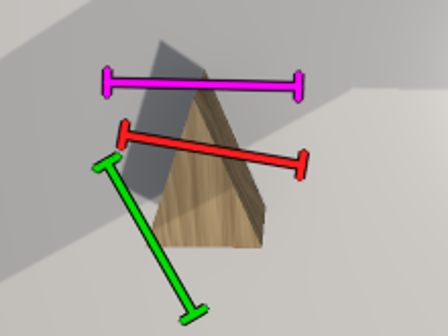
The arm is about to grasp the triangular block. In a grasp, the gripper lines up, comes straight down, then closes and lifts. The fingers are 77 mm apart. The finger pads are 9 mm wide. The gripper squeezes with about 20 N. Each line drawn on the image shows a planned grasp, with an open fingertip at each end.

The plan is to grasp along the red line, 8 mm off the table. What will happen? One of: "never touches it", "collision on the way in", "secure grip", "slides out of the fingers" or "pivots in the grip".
secure grip
